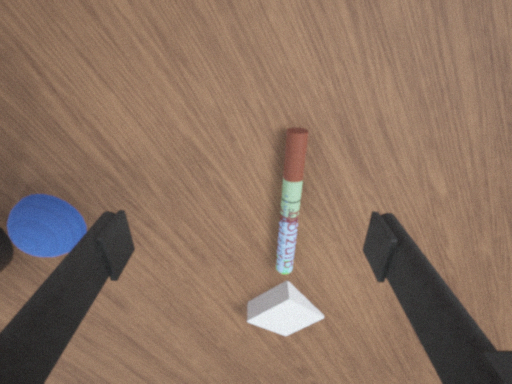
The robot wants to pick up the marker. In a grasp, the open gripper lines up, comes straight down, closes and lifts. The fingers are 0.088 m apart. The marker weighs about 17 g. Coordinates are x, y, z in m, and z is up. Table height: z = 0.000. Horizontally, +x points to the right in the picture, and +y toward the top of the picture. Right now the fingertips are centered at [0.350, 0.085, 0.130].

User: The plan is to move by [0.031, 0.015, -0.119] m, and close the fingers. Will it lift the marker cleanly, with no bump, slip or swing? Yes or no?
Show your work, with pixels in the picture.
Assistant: Open fingertips: [234, 112] and [357, 112]
Their height above the table: 0.011 m
Way in: clear.
Between the pads: nothing. They close 0.005 m to the side of it.
Answer: No

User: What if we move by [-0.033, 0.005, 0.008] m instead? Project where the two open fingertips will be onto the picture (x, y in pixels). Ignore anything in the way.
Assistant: [20, 233] and [279, 234]

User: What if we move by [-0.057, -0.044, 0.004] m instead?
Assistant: [19, 316] and [219, 316]

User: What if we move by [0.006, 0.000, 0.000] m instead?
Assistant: [147, 229] and [383, 231]

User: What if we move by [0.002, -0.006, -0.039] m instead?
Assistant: [167, 192] and [341, 193]
